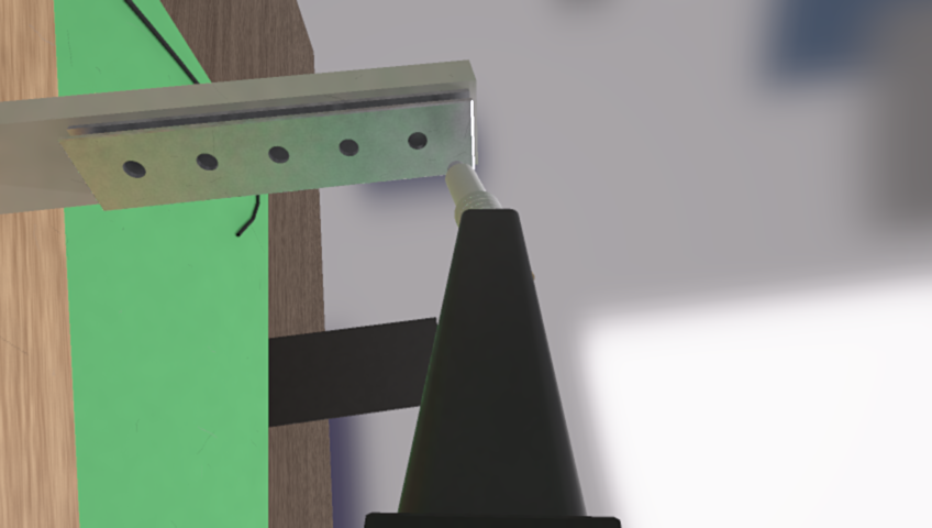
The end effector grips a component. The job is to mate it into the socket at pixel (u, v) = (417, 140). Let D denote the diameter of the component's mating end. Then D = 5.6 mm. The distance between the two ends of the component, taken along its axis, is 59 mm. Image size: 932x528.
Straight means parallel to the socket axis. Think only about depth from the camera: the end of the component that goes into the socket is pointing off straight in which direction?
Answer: Away from the camera
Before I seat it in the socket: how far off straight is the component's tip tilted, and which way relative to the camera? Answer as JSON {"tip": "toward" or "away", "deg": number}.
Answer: {"tip": "away", "deg": 7.8}
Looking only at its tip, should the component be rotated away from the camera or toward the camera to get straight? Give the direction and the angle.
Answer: Toward the camera, 7.8°
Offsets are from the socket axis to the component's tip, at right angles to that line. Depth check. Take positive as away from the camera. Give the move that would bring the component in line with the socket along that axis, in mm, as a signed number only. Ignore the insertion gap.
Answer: -5.4
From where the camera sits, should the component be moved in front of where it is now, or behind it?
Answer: in front
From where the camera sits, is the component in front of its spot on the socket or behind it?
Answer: behind
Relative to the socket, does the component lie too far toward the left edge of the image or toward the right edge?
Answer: It lies too far toward the right edge.
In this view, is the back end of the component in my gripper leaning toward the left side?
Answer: No
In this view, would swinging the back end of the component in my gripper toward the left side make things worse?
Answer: No
